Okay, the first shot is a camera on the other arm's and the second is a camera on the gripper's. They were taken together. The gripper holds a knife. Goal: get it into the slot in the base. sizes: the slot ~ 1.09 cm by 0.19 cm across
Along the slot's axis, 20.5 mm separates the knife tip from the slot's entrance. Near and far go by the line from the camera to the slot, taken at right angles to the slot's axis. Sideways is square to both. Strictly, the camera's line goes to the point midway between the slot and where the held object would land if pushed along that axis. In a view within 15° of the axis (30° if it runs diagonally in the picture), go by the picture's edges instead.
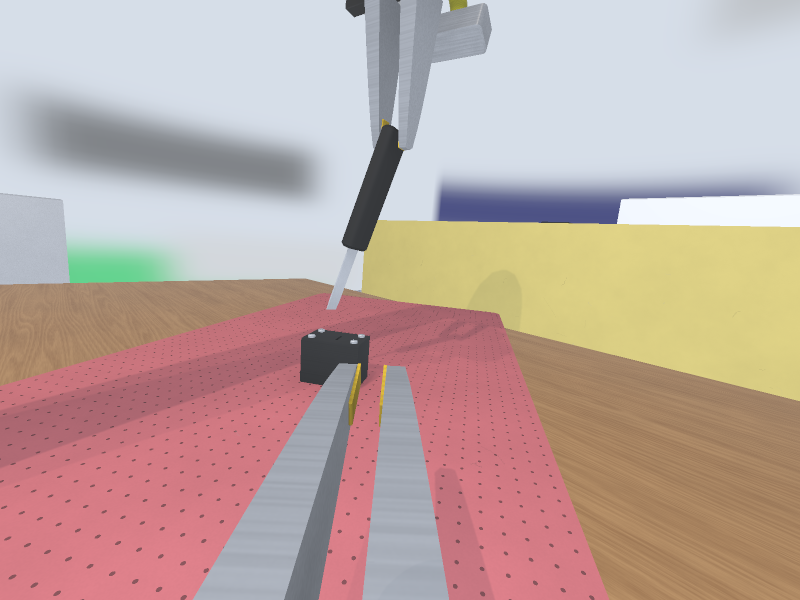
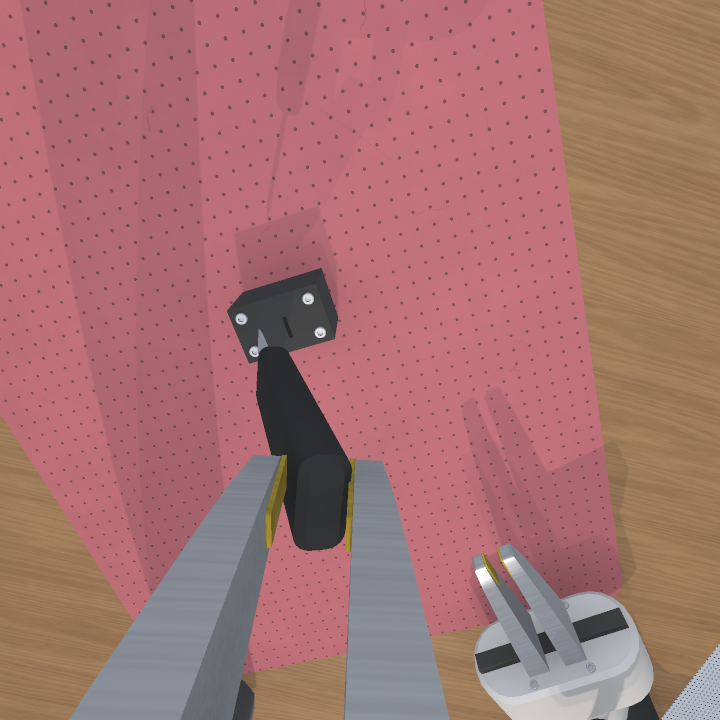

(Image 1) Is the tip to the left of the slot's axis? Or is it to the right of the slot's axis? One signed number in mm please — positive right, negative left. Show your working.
Tip at (331, 309), slot at (338, 337)
Gap along the axis ≈ 20.5 mm
Pushed straight in, it lands at (330, 335)
Its miss has a component of 9.1 px left
Scale that way ≈ 1.32 px/mm
Offset = 9.1 / 1.32 = 6.9 mm
=> -6.9
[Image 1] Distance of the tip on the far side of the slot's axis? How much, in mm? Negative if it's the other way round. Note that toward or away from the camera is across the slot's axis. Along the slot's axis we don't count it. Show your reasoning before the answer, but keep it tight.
Image 1: tip at (331, 309), slot at (338, 337)
Image 2: tip at (258, 340), slot at (287, 327)
Let g be the gap along the axis, d the offset away from image 1's camera, and s the offset to the right in image 1
s ≈ -6.9 mm
In image 1 it looks 21.7 mm out along the axis: 0.96 g + 0.28 d = 21.7
In image 2 it looks -9.5 mm across the axis (right is positive): -0.9 d + 0.44 s = -9.5
Solving: g = 20.5 mm, d = 7.2 mm
=> +7.2
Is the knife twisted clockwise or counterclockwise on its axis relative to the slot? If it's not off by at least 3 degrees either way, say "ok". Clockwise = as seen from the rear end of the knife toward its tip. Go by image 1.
clockwise
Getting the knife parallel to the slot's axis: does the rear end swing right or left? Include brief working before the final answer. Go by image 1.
Tip at (331, 309)
50 mm back along its center line: (353, 248)
If it were straight, that would be at (334, 243)
The difference has a component of 19.2 px right
At about 1.37 px/mm, that's 19.2 / 1.37 = 14.0 mm
Its rear end leans asin(14.0 / 50) = 16° that way, so its tip points left
=> left
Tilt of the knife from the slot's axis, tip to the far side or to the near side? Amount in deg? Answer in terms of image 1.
far side, 6 degrees
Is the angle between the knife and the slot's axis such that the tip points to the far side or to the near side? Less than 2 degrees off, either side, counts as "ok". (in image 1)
far side
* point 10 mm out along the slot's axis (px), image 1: (339, 325)
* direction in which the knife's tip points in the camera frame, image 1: [-0.37, 0.91, 0.21]
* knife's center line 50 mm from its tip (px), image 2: (272, 374)
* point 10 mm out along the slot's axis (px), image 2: (284, 334)
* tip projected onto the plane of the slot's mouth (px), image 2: (266, 325)
